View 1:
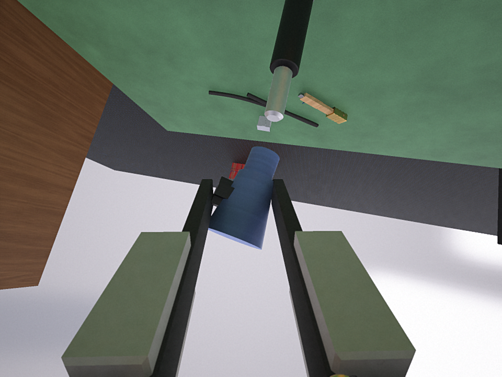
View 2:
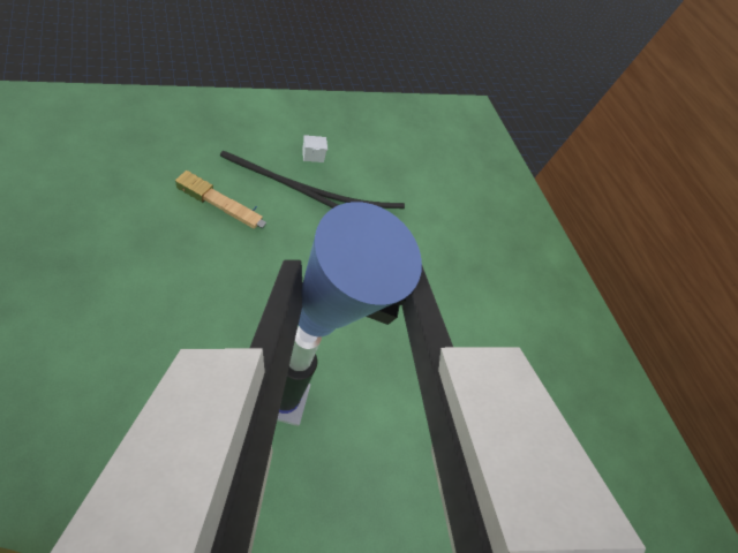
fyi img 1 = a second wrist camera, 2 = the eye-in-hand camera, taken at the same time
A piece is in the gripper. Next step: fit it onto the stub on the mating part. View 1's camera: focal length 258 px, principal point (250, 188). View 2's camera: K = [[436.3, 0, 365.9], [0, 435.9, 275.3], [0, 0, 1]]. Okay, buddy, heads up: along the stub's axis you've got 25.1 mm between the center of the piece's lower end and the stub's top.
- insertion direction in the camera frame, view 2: [-0.25, 0.49, 0.83]
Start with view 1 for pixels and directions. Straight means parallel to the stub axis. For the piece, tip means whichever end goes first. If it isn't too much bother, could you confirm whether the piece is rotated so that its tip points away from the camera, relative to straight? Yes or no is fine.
Yes
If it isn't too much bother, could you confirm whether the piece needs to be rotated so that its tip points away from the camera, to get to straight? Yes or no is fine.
No
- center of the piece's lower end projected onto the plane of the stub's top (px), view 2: (308, 338)
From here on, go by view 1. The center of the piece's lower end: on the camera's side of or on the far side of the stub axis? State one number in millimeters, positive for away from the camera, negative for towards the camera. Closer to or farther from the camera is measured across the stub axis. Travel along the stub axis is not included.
-2.2
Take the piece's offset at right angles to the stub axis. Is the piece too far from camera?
No
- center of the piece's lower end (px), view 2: (317, 315)
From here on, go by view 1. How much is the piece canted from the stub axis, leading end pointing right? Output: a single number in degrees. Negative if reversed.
8
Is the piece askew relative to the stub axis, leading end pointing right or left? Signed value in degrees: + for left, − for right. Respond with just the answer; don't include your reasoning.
-8
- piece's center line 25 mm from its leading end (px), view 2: (337, 290)
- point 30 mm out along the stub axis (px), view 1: (263, 162)
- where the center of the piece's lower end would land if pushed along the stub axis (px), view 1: (273, 116)
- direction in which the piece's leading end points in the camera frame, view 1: [0.35, -0.90, 0.25]
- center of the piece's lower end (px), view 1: (265, 154)
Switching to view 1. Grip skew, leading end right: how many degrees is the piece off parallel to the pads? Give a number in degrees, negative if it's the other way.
21
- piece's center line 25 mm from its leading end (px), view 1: (251, 191)
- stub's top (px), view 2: (308, 334)
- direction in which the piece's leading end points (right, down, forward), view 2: [-0.38, 0.42, 0.82]
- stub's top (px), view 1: (273, 118)
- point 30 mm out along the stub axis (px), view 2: (319, 304)
